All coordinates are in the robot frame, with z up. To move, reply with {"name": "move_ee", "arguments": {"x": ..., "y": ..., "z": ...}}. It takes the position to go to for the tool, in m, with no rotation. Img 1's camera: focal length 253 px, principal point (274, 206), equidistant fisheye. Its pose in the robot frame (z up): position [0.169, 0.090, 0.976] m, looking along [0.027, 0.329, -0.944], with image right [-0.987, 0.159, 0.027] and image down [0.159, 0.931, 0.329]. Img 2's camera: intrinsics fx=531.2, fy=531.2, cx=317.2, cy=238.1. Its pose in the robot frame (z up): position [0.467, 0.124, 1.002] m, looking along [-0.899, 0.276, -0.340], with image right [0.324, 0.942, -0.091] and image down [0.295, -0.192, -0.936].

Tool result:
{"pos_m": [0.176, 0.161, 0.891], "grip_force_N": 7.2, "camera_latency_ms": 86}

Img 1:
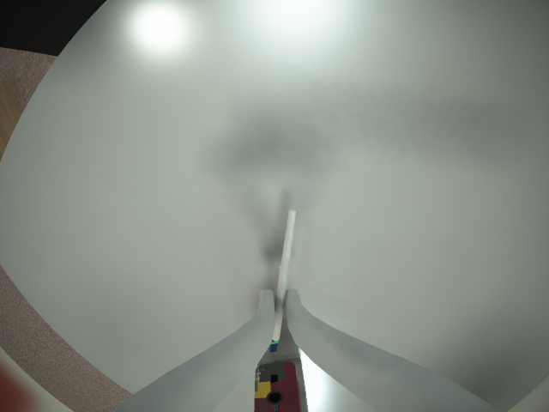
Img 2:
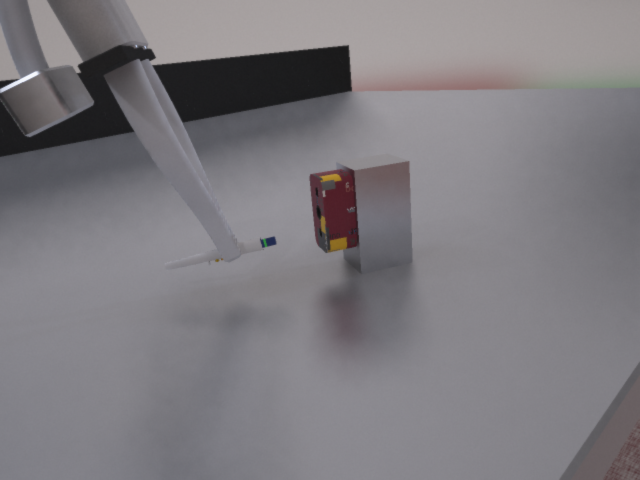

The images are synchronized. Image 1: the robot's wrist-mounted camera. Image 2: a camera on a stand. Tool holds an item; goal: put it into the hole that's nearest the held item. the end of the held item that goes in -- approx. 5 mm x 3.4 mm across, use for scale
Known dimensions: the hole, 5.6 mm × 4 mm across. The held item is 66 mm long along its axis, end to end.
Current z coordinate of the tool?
0.891

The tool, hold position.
{"name": "move_ee", "arguments": {"x": 0.176, "y": 0.161, "z": 0.891}}
